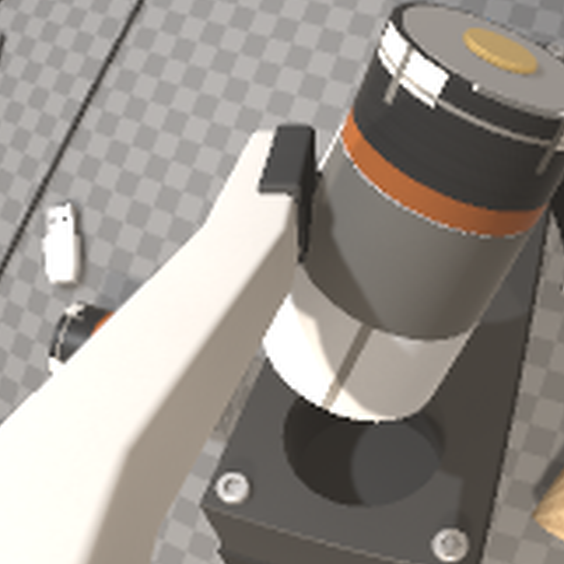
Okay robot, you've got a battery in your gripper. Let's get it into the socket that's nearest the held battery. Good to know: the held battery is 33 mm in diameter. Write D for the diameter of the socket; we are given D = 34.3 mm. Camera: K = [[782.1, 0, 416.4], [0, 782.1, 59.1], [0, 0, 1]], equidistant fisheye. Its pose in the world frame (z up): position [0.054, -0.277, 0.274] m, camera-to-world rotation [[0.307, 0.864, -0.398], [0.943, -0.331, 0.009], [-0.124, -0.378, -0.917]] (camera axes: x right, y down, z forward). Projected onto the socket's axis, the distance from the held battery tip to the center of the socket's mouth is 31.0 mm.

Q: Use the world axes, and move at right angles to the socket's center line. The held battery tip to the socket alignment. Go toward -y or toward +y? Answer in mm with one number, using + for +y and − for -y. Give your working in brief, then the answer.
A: Move to the right ≈ 1.2 mm, along [0.21, 0.96, -0.20]
Move away from the viewer ≈ -0.8 mm, along [-0.85, 0.08, -0.51]
y: 1.2 × 0.96 + -0.8 × 0.08 = 1.1 mm
Answer: 1.1
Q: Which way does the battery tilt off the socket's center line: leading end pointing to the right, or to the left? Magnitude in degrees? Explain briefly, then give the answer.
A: Leading end at x=350, y=350
50 mm back along its center line: x=467, y=118
If it were straight, that would be at x=332, y=140
The difference has a component of 141.5 px to the right
At about 7.11 px/mm, that's 141.5 / 7.11 = 19.9 mm
Its back end leans asin(19.9 / 50) = 23° that way, so its leading end points to the left
Answer: left, 23°
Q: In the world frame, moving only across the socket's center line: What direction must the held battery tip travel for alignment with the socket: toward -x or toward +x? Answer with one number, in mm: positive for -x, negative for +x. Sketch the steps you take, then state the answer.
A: Move to the right ≈ 1.2 mm, along [0.21, 0.96, -0.20]
Move away from the viewer ≈ -0.8 mm, along [-0.85, 0.08, -0.51]
x: 1.2 × 0.21 + -0.8 × -0.85 = 0.9 mm
Answer: -0.9
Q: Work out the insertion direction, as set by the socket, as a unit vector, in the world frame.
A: [0.48, -0.28, -0.83]
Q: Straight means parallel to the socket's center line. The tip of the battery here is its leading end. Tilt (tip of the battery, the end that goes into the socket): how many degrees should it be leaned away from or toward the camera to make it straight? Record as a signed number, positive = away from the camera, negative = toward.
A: 10°
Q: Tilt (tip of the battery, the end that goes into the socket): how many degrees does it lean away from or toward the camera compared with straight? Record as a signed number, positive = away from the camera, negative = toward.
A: -10°
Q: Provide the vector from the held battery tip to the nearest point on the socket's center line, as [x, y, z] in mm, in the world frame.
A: [0.9, 1.1, 0.2]
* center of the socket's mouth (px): x=364, y=433
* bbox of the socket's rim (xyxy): [282, 366, 447, 506]
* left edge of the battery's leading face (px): x=261, y=330
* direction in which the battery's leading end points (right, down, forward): [-0.38, 0.86, 0.34]
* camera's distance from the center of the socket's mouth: 16.9 cm
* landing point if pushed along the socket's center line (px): x=358, y=430
